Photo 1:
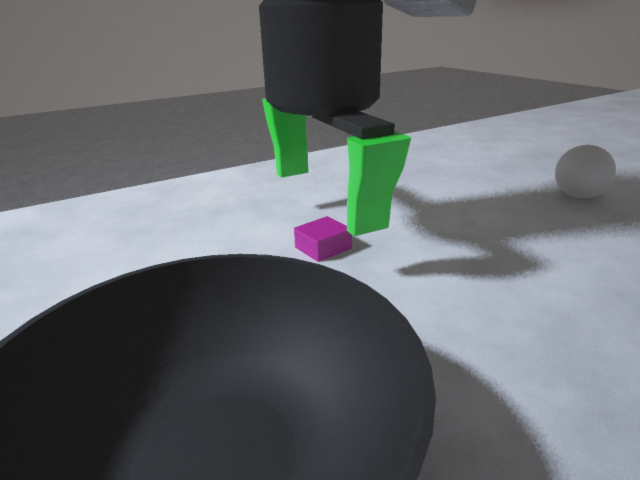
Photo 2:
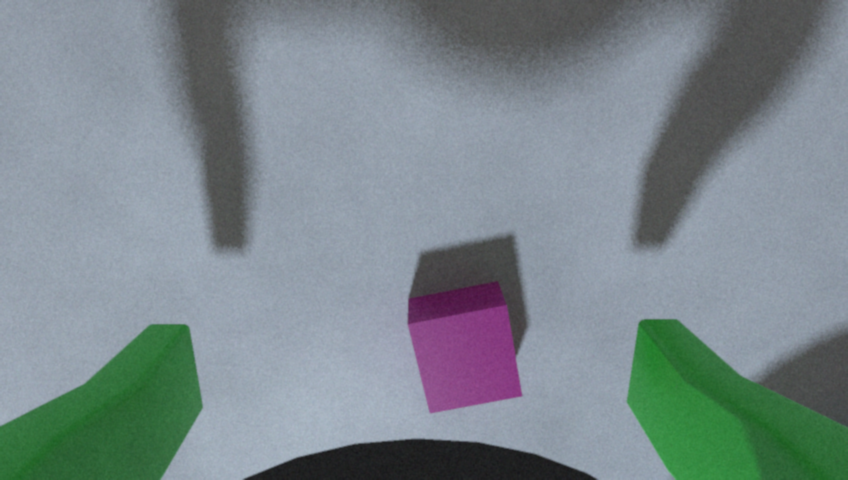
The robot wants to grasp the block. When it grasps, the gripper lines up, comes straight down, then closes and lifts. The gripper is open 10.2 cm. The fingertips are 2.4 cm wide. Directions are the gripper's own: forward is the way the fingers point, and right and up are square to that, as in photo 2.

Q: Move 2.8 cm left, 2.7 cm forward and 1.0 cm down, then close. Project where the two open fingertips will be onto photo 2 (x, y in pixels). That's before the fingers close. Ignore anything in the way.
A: [137, 346] and [494, 342]

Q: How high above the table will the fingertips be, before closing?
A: 0.3 cm

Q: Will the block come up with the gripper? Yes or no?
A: No

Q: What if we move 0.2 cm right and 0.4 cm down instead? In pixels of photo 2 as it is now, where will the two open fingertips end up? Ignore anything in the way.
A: [207, 382] and [638, 377]
